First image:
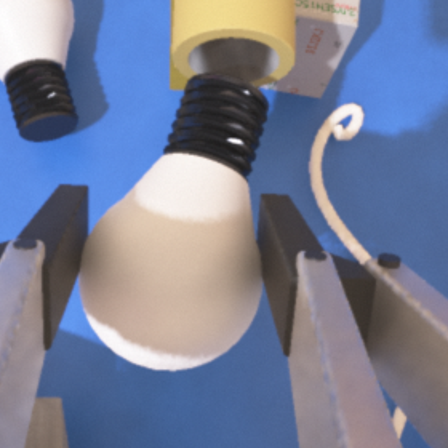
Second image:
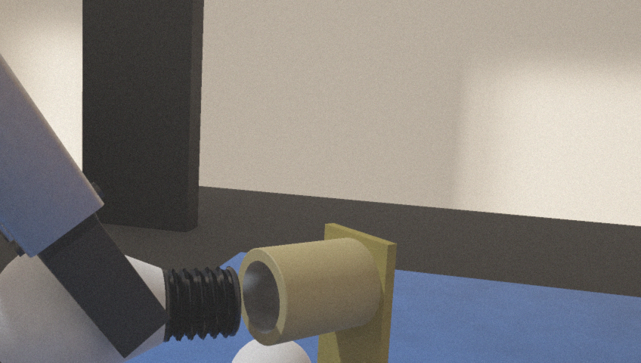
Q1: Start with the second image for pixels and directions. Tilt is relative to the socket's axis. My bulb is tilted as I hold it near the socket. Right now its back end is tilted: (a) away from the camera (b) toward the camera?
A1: a
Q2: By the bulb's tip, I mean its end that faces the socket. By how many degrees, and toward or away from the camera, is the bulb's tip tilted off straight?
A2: 13 degrees, toward the camera.
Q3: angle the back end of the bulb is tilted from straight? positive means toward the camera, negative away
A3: -13°
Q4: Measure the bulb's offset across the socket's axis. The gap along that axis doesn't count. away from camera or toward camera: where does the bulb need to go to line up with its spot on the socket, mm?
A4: toward camera, 1.4 mm
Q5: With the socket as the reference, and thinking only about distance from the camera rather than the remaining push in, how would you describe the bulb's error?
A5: Further from the camera than the target
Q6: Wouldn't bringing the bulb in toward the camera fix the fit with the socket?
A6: Yes
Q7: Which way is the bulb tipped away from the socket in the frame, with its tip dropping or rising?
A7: dropping
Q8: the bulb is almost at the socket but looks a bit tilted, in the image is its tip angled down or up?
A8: its tip is angled down.
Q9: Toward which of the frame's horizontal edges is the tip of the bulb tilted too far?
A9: Toward the bottom edge
